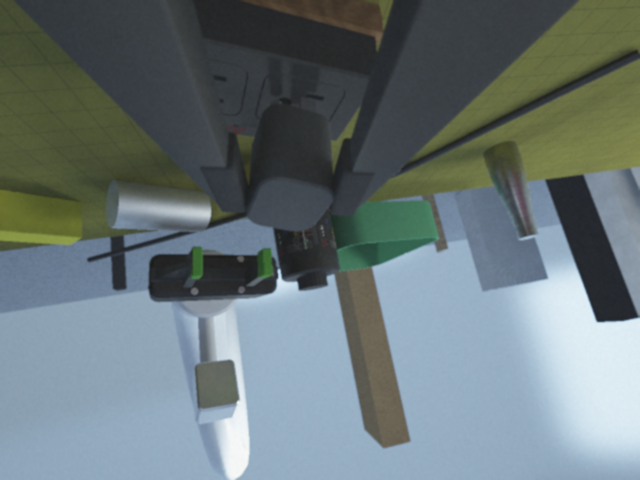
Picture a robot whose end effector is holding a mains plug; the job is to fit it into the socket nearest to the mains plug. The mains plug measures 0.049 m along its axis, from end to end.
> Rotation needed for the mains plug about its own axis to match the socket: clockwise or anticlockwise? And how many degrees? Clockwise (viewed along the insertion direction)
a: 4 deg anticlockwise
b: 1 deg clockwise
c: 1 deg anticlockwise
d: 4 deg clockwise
a

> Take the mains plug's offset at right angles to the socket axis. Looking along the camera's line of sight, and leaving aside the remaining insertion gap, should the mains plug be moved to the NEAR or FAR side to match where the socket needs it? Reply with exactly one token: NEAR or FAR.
FAR

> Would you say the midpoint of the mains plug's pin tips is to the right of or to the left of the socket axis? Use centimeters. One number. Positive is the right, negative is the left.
-0.33

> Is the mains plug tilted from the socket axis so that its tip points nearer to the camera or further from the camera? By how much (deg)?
further, 11 deg
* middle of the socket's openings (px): (298, 104)
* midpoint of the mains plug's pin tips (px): (290, 107)
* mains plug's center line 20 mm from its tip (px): (289, 145)
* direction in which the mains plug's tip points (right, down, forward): [-0.03, -0.89, 0.46]
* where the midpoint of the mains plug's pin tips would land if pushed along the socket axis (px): (290, 103)
